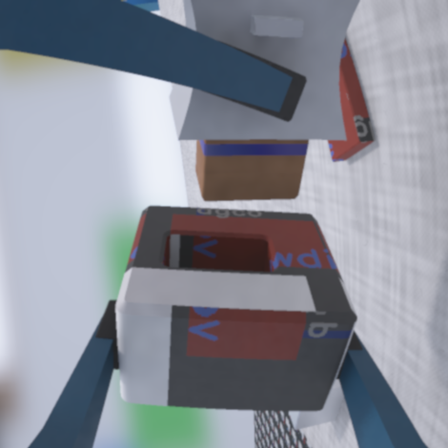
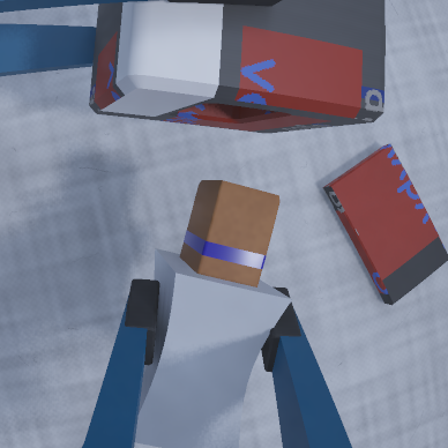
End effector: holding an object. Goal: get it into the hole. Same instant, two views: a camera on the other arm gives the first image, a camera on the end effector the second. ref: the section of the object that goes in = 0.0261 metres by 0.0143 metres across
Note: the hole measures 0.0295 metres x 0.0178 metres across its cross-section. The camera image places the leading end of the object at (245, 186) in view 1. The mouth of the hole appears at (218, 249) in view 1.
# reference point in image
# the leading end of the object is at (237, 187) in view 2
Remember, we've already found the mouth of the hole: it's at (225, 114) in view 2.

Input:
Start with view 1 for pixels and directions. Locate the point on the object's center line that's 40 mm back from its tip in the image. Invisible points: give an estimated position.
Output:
(259, 40)
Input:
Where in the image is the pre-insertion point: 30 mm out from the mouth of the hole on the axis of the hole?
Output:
(226, 143)
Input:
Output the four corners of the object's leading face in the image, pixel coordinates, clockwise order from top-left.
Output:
(197, 174), (282, 172), (295, 199), (203, 201)
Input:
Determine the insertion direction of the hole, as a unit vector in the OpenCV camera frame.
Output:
[0.02, 0.88, 0.48]
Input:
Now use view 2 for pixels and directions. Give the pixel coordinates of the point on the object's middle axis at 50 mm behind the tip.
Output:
(182, 383)
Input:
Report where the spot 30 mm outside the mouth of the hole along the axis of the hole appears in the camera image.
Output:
(213, 247)
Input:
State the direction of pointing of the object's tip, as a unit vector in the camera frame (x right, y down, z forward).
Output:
[0.25, -0.97, 0.01]
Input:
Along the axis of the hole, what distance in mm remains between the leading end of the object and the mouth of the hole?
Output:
16.1 mm
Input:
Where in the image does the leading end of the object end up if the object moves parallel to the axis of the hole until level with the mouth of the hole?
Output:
(242, 120)
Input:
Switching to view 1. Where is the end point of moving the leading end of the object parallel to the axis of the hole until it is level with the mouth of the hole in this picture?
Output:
(240, 237)
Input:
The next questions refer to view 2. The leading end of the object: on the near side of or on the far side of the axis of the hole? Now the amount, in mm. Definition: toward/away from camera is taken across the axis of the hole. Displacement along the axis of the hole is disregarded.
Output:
Far side, 8.6 mm
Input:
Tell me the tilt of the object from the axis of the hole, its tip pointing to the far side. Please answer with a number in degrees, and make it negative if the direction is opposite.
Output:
3
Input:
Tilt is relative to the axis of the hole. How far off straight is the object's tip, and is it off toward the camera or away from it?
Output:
3°, away from the camera
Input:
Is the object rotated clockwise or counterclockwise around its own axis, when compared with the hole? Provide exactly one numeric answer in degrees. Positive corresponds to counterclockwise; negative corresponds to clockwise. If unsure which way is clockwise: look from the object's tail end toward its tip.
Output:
8
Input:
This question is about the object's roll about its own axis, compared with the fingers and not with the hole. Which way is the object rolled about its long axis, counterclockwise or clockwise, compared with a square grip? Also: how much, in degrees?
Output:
Clockwise, 8°
